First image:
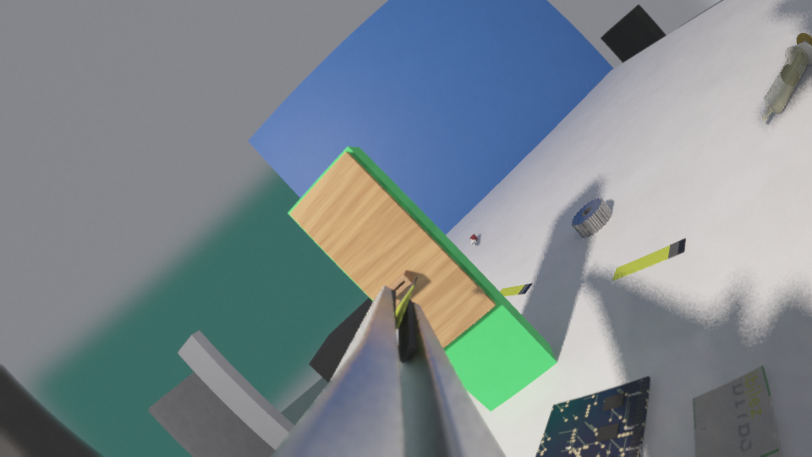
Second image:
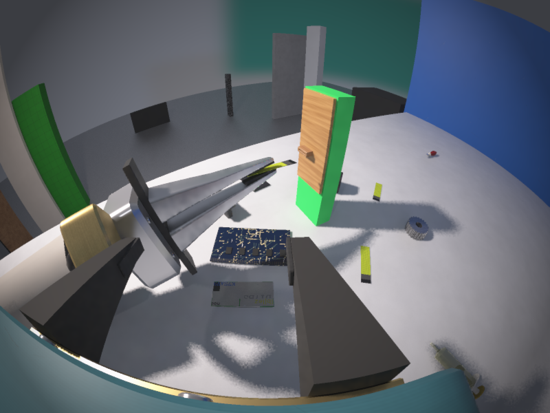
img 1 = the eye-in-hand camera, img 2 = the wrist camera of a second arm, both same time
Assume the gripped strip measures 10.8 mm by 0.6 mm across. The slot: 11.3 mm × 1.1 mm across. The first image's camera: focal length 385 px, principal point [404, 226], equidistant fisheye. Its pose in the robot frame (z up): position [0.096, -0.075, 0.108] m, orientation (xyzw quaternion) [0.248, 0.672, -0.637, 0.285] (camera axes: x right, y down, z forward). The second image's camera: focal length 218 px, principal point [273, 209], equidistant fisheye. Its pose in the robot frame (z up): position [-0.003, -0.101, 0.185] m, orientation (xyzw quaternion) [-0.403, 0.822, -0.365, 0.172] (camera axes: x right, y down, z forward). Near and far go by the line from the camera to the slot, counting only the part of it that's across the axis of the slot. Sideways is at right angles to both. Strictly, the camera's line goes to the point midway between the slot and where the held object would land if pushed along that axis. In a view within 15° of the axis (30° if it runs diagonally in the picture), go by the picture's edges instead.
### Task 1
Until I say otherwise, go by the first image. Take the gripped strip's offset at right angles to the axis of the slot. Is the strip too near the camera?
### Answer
Yes

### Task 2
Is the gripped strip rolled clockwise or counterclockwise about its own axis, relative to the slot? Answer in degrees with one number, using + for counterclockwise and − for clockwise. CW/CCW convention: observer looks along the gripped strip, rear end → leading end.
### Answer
+11.9

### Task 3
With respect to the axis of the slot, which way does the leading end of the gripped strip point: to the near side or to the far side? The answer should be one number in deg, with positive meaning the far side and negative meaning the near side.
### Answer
+0.6

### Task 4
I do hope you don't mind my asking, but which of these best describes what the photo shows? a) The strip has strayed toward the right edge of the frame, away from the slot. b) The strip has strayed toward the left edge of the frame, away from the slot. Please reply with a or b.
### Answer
a

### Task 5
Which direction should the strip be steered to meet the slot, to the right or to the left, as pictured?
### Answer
It should be steered to the left.
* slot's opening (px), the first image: [395, 289]
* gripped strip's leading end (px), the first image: [409, 287]
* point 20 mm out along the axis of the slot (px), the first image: [387, 306]
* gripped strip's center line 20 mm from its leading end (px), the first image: [402, 305]
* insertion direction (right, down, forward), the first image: [0.15, -0.18, 0.97]
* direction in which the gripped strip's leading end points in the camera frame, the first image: [0.14, -0.17, 0.98]
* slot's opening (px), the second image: [301, 151]
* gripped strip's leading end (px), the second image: [293, 161]
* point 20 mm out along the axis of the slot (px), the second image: [284, 156]
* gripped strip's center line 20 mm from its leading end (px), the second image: [274, 166]
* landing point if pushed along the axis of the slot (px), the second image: [308, 157]
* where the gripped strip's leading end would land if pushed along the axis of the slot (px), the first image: [414, 274]
